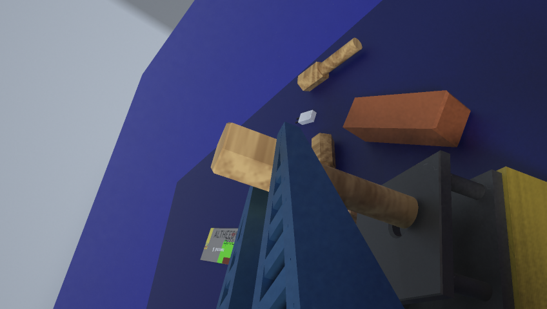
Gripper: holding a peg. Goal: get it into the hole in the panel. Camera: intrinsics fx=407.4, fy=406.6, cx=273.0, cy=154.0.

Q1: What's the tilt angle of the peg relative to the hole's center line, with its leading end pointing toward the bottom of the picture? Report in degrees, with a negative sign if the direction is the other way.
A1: 1

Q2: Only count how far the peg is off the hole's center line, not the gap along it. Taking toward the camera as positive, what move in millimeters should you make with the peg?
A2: -5 mm

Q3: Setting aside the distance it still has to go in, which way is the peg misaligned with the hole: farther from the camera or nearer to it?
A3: Nearer

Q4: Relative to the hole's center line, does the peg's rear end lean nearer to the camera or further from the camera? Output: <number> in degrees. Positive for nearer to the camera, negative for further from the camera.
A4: 1

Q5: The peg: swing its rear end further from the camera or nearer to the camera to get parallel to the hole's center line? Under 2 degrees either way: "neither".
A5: neither
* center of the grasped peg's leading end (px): x=407, y=212
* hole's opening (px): x=399, y=219
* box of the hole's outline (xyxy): [389, 203, 409, 235]
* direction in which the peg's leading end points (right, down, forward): [0.91, 0.33, 0.23]
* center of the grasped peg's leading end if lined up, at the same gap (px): x=395, y=218
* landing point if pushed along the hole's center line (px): x=410, y=213
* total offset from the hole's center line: 6 mm
